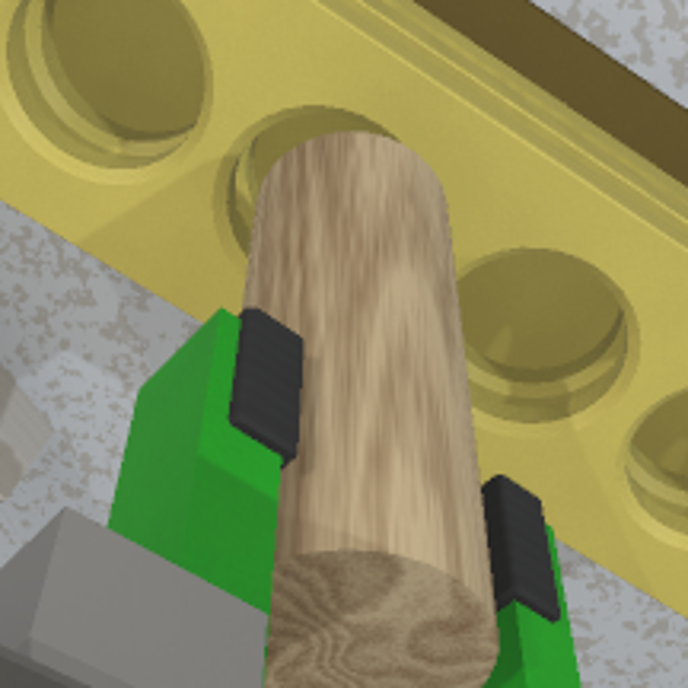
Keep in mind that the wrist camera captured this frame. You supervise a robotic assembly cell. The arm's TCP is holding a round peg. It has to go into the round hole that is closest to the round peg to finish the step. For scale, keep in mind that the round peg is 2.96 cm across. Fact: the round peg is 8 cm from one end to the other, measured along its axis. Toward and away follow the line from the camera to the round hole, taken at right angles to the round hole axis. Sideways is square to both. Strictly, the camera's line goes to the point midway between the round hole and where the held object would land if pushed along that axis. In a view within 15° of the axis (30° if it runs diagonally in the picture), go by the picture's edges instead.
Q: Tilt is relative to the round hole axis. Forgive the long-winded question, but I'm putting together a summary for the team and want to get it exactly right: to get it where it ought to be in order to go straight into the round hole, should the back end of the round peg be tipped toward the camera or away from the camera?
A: Toward
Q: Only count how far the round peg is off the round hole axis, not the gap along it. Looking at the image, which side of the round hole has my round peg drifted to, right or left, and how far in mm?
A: Right, 4.5 mm
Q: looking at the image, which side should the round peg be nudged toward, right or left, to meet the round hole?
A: left
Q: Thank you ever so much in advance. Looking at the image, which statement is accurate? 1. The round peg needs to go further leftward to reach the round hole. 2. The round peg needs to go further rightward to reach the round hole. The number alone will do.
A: 1
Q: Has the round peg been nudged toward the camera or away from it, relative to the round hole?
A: Toward it
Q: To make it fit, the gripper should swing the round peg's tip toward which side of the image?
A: Right
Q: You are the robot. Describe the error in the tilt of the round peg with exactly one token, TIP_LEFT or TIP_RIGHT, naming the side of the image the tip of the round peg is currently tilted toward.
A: TIP_LEFT
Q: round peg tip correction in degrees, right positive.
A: 12
